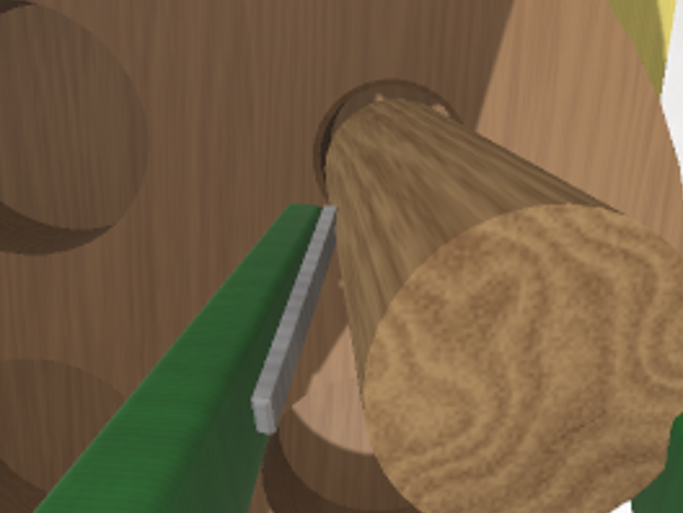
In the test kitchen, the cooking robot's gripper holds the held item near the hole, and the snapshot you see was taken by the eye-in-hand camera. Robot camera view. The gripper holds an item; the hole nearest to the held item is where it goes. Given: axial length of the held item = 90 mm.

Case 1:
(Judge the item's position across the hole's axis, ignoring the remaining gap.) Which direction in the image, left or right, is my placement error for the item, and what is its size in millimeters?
Right, 1.1 mm
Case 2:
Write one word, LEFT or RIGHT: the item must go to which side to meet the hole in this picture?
LEFT
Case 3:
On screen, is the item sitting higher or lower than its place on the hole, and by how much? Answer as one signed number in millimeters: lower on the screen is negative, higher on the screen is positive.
-1.3 mm
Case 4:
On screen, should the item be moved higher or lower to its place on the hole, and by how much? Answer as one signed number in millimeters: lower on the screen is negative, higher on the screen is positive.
+1.3 mm
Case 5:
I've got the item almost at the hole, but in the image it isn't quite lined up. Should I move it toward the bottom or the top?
top
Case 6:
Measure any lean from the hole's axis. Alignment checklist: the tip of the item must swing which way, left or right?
right
